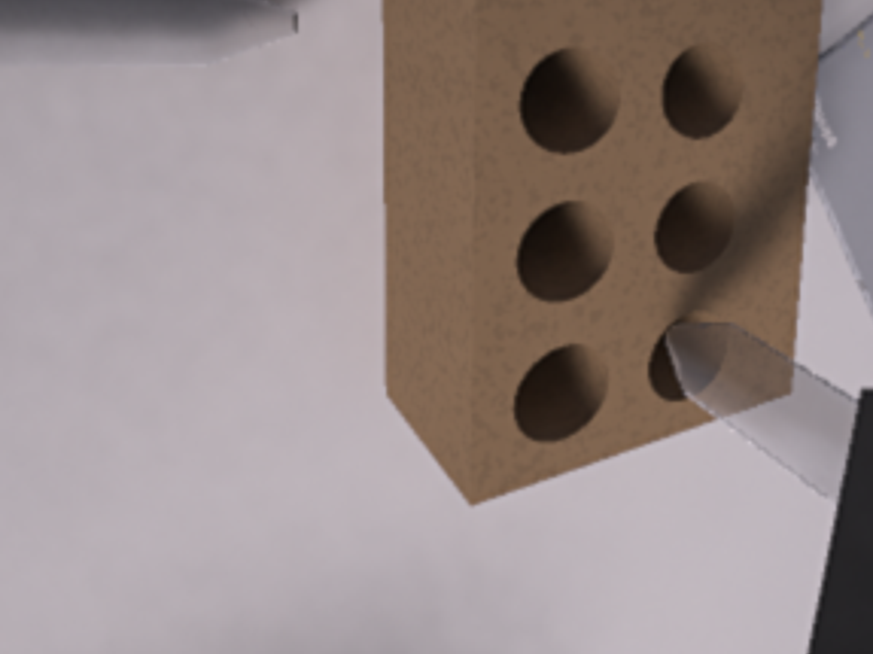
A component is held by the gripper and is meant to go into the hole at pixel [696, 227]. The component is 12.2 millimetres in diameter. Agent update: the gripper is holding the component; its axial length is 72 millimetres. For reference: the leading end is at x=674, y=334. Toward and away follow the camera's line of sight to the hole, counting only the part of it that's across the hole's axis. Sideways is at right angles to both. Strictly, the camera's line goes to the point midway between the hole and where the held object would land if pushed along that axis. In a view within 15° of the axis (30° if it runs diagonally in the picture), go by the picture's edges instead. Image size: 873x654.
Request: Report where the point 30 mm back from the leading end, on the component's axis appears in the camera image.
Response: x=796, y=417
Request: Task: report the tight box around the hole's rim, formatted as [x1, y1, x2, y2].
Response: [654, 180, 735, 273]
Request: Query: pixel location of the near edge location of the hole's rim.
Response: x=663, y=206
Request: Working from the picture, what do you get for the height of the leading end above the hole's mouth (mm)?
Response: 1.9 mm
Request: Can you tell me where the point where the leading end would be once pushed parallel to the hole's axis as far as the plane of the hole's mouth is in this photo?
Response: x=667, y=329
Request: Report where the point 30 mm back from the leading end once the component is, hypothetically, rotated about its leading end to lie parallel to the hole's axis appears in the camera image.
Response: x=796, y=418
